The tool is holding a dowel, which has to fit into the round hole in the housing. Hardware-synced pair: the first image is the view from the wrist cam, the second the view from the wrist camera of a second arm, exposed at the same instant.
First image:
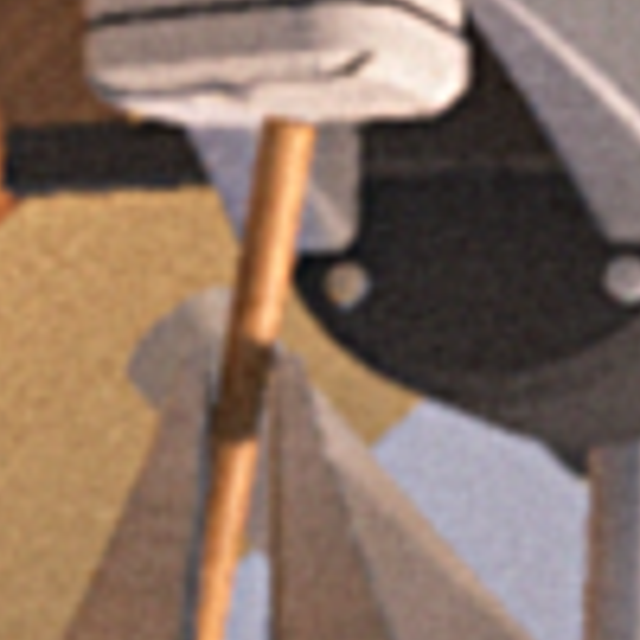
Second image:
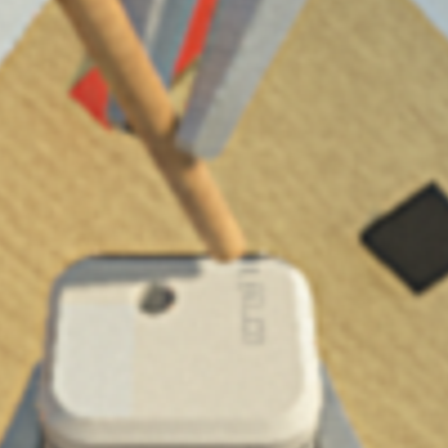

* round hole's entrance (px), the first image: [225, 98]
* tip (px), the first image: [288, 122]
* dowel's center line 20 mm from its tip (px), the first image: [246, 359]
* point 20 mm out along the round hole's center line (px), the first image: [225, 338]
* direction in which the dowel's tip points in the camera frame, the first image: [0.17, -0.97, -0.16]
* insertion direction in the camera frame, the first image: [0.00, -0.98, 0.18]
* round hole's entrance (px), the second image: [154, 297]
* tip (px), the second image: [226, 246]
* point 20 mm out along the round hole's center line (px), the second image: [150, 162]
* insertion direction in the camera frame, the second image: [0.00, 0.72, 0.69]
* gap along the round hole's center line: 3.1 mm
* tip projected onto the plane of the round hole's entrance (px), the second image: [225, 265]
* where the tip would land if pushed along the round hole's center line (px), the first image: [288, 83]

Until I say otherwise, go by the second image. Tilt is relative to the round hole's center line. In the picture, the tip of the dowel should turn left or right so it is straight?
left

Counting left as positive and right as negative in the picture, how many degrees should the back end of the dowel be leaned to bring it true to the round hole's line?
-17°

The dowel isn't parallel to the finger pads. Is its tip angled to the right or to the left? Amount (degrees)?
8° right

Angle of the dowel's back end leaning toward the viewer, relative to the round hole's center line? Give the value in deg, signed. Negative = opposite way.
14

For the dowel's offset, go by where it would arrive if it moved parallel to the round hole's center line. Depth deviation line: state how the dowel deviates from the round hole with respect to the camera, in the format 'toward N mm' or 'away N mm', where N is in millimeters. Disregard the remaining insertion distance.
away 4.7 mm
